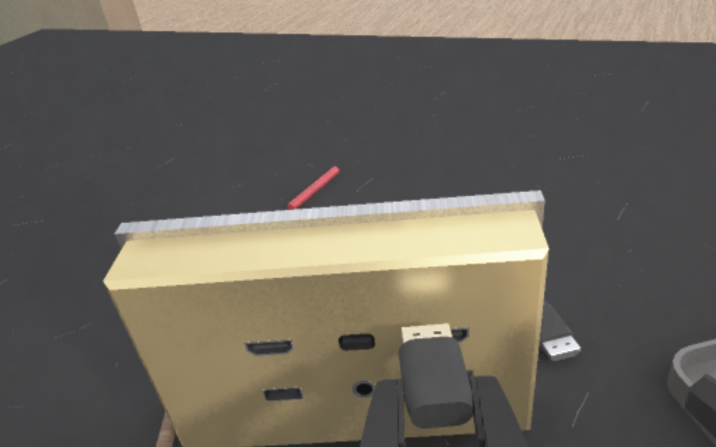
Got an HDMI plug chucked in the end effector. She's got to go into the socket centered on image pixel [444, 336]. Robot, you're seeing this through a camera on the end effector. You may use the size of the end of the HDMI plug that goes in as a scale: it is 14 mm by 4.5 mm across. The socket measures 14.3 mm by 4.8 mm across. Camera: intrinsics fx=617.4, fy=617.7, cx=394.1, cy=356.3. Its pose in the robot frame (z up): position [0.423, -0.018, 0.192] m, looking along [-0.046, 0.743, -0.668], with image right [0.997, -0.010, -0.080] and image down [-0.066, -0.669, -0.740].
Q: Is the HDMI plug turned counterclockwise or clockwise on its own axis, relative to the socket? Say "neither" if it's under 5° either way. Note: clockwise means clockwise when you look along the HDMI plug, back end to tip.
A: neither

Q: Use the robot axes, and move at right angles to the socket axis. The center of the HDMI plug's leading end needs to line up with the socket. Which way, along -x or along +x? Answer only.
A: +x

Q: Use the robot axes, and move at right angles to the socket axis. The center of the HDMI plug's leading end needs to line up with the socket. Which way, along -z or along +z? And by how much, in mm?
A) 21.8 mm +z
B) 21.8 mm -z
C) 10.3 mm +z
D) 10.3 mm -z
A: D

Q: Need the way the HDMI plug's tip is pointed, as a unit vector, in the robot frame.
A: [-0.07, 1.00, -0.04]

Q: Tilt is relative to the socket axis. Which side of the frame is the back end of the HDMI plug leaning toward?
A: Right

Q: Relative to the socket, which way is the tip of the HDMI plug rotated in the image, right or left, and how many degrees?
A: Left, 4 degrees

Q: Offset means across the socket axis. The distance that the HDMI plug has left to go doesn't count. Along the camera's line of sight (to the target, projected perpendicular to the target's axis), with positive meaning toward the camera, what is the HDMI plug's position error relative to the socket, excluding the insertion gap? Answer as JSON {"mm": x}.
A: {"mm": 10.5}

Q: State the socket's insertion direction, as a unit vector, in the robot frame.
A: [0.00, 1.00, 0.00]

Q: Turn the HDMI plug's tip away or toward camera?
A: toward

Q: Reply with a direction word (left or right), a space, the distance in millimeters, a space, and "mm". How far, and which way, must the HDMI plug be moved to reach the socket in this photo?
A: right 5.9 mm

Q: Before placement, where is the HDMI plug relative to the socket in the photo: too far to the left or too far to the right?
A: It's too far to the left.
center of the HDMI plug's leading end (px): [425, 330]
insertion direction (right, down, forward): [-0.01, -0.67, 0.74]
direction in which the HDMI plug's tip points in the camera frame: [-0.08, -0.64, 0.77]

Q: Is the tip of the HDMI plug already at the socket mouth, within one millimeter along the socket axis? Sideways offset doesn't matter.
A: no
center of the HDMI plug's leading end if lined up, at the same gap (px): [446, 355]
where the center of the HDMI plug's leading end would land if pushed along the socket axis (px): [423, 312]
